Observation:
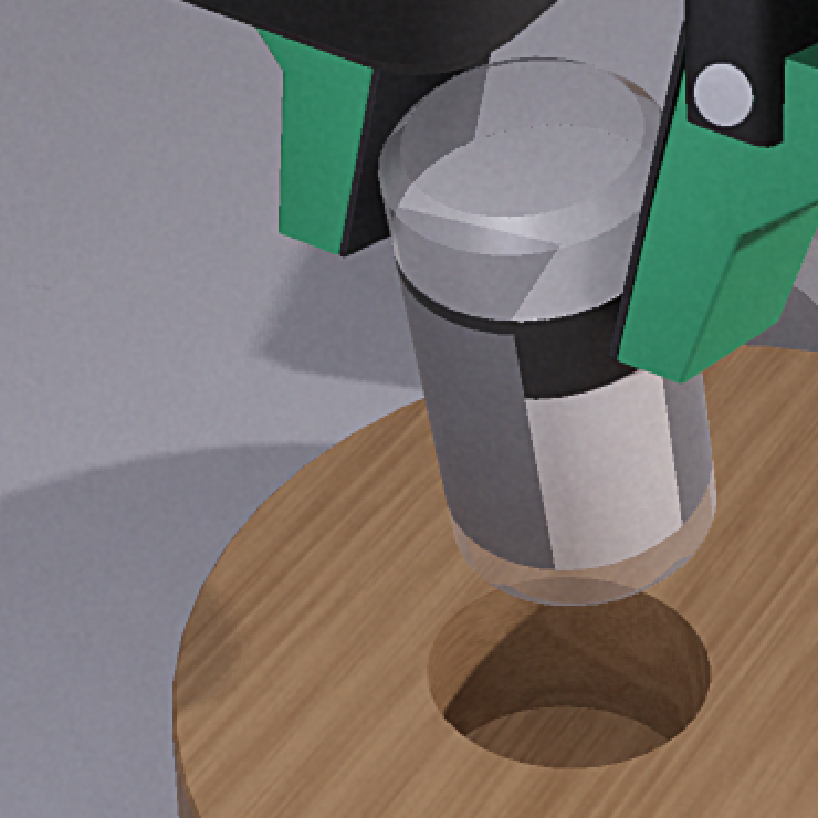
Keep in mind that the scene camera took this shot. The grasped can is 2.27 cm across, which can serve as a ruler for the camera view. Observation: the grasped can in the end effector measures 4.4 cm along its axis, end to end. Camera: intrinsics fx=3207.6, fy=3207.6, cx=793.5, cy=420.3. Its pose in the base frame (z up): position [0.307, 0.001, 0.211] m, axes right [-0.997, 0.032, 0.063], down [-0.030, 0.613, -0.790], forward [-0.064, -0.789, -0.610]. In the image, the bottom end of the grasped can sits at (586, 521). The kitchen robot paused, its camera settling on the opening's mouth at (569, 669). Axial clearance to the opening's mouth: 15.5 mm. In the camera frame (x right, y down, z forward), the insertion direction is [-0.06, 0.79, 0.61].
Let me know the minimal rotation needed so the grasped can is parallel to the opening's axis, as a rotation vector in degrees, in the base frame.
[8, -8, 0]
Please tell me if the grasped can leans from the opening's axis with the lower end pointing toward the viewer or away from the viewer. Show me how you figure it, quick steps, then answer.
Lower end at (586, 521)
30 mm back along its center line: (544, 265)
If it were straight, that would be at (595, 233)
The difference has a component of 28.5 px toward the viewer
At about 7.18 px/mm, that's 28.5 / 7.18 = 4.0 mm
Its rear end leans asin(4.0 / 30) = 8° that way, so its lower end points away from the viewer
Answer: Away
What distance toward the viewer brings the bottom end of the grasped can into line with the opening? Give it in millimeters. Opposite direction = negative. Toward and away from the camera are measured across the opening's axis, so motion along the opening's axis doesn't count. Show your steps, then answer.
Lower end at (586, 521), opening at (569, 669)
Gap along the axis ≈ 15.5 mm
Pushed straight in, it lands at (582, 656)
Its miss has a component of 13.5 px away from the viewer
Scale that way ≈ 7.6 px/mm
Offset = 13.5 / 7.6 = 1.8 mm
Answer: 1.8
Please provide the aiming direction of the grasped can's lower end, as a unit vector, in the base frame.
[-0.13, -0.13, -0.98]
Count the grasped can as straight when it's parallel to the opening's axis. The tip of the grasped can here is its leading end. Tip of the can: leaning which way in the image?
Right
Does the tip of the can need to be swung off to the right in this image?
No.
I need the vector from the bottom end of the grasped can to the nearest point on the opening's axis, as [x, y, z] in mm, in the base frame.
[1.1, 1.8, 0.0]
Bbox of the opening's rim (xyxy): [427, 577, 710, 767]
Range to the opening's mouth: 28.5 cm
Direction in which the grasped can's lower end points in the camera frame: [0.07, 0.70, 0.71]
